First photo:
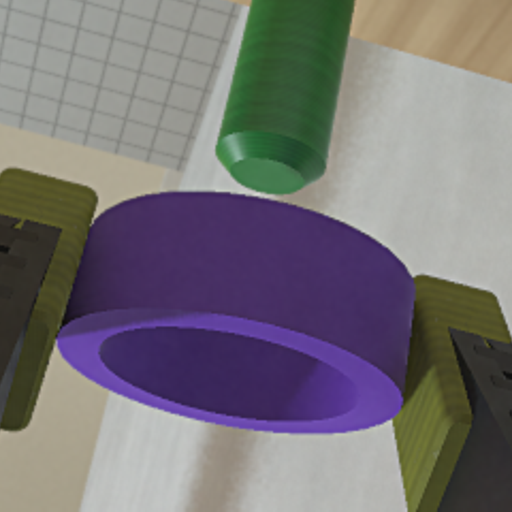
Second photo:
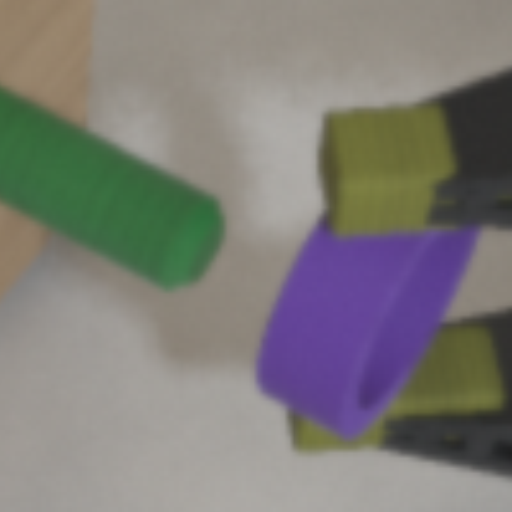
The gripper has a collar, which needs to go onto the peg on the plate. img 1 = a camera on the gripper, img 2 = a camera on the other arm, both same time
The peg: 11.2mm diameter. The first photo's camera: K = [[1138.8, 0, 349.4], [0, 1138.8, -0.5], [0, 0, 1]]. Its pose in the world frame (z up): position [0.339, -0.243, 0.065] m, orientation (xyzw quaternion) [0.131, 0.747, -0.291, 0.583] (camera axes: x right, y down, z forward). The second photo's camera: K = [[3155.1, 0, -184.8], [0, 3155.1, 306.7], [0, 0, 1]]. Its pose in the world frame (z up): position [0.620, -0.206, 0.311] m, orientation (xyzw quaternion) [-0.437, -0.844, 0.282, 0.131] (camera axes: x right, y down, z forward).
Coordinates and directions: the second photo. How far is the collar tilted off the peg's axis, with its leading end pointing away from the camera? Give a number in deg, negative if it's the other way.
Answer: 0

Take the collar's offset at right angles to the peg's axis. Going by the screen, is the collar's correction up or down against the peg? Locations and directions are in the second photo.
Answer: The correction is down on the screen.

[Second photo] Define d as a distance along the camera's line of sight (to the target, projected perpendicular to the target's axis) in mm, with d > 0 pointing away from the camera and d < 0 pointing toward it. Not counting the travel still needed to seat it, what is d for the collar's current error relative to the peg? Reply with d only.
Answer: 2.6

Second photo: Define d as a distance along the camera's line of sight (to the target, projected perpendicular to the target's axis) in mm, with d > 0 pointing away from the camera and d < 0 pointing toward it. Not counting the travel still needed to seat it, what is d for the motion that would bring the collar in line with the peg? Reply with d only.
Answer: -2.6
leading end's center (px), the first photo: [252, 267]
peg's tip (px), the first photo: [266, 177]
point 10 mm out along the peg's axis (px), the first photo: [246, 272]
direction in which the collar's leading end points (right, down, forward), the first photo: [0.14, -0.80, 0.59]
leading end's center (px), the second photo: [328, 268]
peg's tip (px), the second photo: [207, 252]
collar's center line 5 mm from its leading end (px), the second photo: [371, 291]
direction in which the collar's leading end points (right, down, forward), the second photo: [-0.81, -0.46, 0.36]
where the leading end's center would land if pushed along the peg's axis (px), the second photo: [232, 218]
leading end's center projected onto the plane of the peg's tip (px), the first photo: [275, 154]
